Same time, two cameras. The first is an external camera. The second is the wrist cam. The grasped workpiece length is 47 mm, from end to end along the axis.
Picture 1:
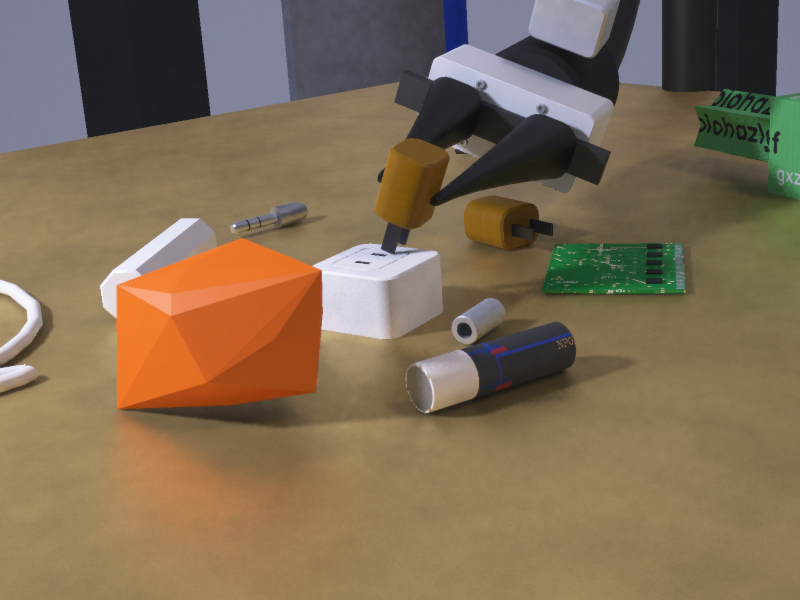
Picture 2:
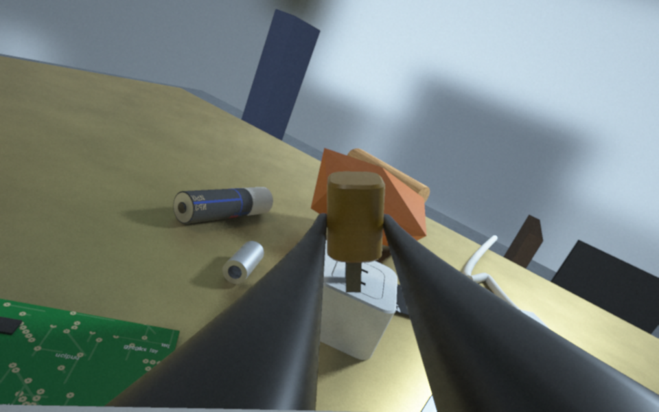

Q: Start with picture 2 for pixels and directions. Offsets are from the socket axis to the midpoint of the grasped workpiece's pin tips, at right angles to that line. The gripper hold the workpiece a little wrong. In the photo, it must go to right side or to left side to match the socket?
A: Right side
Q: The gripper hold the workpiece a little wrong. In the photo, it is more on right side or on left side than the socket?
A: Left side
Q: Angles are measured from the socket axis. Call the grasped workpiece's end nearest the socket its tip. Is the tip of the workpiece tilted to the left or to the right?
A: The tip is tilted to the right.
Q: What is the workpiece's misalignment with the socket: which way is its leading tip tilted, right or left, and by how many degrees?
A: Right, 21 degrees
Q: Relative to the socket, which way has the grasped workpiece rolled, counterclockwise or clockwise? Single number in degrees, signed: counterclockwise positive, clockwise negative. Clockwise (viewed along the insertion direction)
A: 10
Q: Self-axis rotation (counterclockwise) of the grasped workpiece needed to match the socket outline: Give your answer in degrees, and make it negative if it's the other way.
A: -10
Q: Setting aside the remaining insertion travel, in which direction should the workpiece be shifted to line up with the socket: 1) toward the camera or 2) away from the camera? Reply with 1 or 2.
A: 2
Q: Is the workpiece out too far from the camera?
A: No
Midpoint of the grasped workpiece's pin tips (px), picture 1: (393, 247)
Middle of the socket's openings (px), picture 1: (371, 258)
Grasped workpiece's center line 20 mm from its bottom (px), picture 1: (404, 207)
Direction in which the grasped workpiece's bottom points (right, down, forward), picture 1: [-0.25, 0.85, 0.47]
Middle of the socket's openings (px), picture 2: (359, 275)
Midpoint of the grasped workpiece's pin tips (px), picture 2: (352, 284)
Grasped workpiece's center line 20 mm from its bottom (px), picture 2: (353, 241)
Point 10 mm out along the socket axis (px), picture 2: (368, 257)
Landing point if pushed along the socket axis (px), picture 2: (351, 287)
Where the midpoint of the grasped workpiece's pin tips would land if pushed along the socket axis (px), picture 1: (393, 250)
